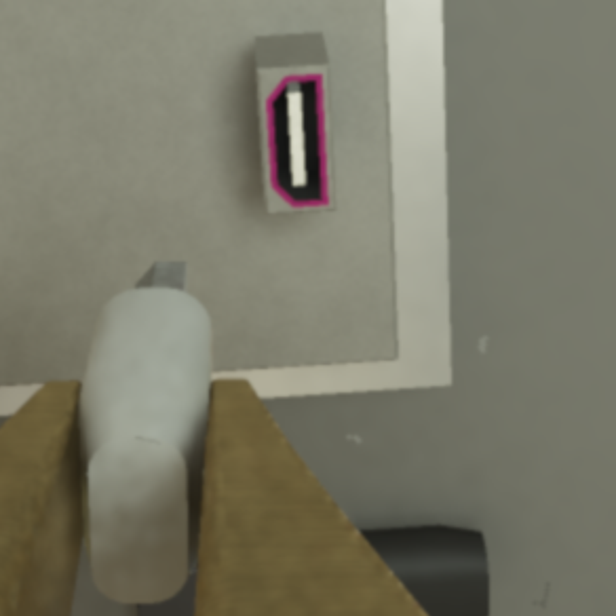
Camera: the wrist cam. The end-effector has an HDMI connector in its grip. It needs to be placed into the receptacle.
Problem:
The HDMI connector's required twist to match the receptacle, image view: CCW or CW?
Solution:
CCW

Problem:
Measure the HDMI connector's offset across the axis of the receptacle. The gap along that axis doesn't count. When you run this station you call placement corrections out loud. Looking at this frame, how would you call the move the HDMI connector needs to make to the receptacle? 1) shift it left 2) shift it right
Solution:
2

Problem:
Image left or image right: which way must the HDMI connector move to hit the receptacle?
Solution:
Image right

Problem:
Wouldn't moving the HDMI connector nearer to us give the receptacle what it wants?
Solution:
Yes
